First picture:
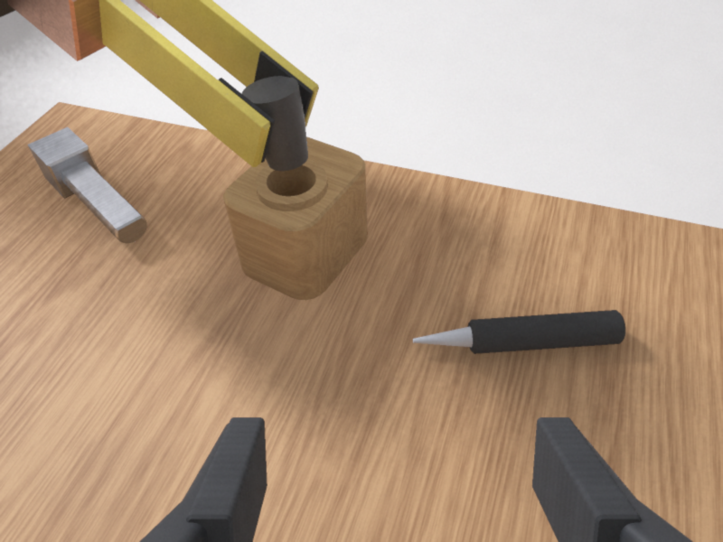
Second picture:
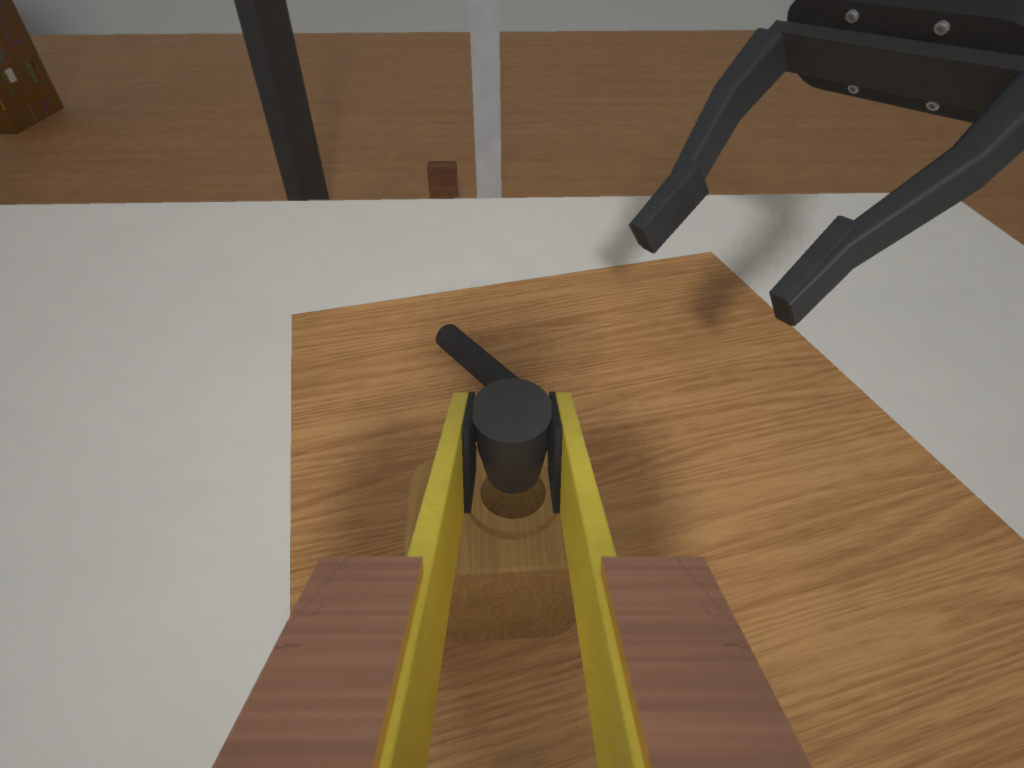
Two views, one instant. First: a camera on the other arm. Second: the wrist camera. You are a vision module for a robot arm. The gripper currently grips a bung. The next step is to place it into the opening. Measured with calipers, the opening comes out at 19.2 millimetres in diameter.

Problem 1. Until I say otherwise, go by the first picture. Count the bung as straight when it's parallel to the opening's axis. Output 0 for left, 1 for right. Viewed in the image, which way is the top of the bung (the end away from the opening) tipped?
0
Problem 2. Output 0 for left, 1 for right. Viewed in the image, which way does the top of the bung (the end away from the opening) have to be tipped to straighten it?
1
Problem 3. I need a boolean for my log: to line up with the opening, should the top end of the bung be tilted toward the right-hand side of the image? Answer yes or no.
yes
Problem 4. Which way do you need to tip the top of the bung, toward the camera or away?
toward
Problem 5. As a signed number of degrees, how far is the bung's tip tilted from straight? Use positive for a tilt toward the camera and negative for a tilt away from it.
+7°
